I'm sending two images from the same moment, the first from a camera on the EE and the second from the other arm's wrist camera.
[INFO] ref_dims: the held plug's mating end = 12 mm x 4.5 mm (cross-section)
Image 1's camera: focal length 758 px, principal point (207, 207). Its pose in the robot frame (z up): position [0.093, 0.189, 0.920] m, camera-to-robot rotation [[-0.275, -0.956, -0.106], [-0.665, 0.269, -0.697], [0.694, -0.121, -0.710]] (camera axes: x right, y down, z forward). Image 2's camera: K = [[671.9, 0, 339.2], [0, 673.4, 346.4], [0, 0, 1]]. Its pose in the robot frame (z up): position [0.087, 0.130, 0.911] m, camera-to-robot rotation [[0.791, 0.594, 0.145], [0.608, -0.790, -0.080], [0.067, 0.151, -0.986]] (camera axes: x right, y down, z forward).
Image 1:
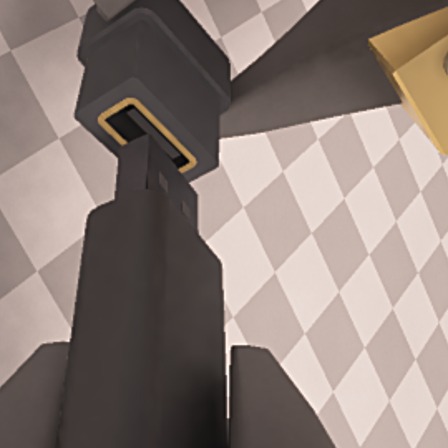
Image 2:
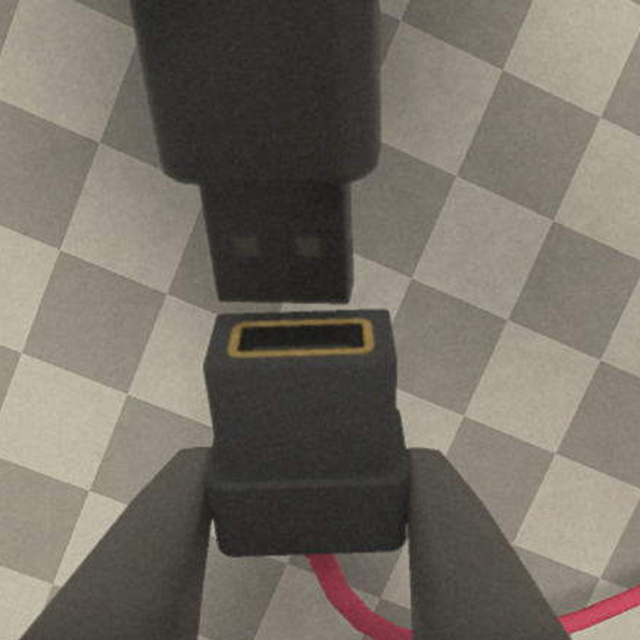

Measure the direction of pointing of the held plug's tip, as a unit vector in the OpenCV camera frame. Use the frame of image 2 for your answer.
[0.04, 0.83, 0.56]

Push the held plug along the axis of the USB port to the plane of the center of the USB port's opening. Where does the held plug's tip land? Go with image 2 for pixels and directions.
(291, 347)

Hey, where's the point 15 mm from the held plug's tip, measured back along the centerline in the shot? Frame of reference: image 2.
(270, 126)

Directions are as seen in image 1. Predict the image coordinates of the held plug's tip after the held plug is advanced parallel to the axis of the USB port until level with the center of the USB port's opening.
(163, 140)

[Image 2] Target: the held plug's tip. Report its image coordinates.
(287, 292)

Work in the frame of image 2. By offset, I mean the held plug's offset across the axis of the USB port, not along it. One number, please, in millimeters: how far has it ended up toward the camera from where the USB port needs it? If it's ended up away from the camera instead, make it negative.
+1.6 mm

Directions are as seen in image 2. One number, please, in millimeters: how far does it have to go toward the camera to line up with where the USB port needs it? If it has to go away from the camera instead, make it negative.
-1.6 mm

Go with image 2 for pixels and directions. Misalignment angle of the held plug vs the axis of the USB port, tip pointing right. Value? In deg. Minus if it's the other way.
1.2

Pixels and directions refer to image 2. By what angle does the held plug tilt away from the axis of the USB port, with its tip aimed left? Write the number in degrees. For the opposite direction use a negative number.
-1.2

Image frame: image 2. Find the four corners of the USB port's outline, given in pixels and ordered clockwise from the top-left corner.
(241, 327), (362, 323), (365, 348), (236, 352)

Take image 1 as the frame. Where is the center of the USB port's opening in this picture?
(148, 141)

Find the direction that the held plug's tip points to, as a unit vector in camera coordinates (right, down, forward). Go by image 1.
[-0.02, -0.71, 0.71]

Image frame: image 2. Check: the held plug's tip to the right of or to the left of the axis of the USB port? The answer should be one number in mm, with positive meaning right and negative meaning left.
-1.1

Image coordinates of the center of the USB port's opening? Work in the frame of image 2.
(301, 337)

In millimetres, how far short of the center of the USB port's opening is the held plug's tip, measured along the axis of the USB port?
6.0 mm

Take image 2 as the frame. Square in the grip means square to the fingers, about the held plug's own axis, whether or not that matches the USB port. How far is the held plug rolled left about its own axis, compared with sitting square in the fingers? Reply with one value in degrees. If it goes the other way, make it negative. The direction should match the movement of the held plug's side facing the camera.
-29.4

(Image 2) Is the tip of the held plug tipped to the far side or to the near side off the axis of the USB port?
far side

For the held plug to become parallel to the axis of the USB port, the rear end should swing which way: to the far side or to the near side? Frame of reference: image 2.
far side

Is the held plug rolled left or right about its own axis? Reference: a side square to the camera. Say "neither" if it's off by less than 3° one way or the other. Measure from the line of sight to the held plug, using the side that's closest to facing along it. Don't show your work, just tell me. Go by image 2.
left

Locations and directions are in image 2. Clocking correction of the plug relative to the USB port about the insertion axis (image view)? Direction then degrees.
CCW 7.5 deg

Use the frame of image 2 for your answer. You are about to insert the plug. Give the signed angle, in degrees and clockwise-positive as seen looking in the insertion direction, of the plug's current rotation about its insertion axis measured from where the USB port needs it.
+7.5°

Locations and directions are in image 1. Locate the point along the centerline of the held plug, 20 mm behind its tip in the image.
(154, 297)

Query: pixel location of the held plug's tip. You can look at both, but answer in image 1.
(160, 170)

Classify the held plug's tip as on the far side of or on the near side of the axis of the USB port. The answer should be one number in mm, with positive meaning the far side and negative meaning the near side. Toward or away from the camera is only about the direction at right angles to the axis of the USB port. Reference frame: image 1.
-0.5

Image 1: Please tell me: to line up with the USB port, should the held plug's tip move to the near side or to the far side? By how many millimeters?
far side, 0.5 mm
